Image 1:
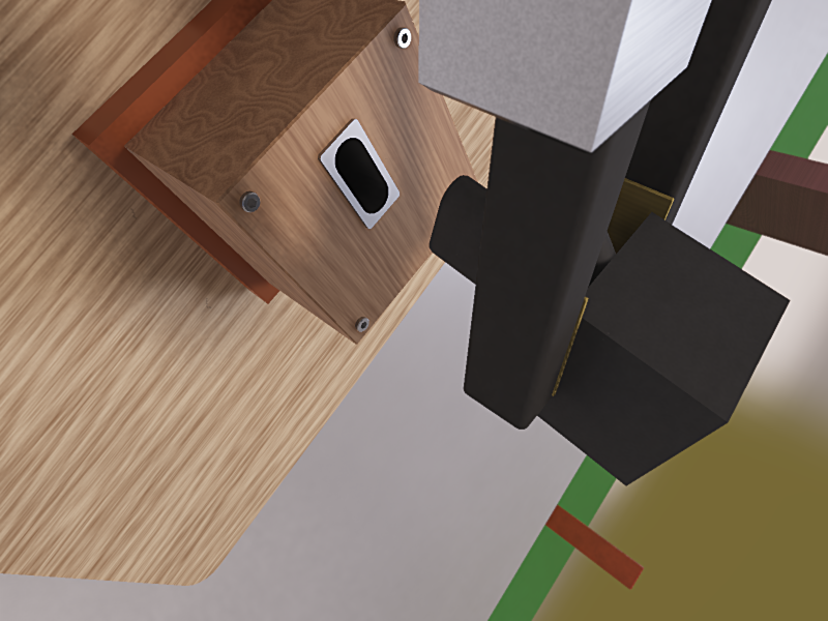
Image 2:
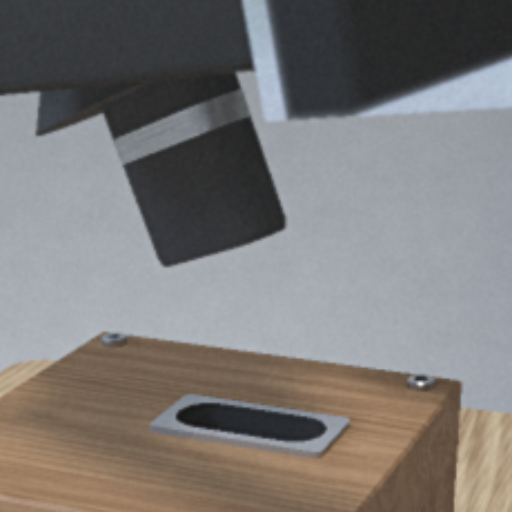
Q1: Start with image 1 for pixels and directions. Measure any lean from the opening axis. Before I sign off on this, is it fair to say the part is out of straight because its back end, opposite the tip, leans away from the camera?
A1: Yes
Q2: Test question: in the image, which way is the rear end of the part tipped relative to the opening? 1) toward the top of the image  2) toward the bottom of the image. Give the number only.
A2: 2
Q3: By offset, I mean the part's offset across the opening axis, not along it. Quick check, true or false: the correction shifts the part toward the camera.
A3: True
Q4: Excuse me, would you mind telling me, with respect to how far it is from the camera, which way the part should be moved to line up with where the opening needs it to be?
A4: Nearer the camera
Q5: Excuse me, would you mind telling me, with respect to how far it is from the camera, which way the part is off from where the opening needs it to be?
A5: Too far from the camera
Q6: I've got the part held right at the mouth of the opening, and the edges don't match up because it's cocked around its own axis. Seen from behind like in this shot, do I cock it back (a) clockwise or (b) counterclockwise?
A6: b
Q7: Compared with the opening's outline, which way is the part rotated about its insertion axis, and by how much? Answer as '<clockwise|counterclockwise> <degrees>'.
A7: clockwise 21
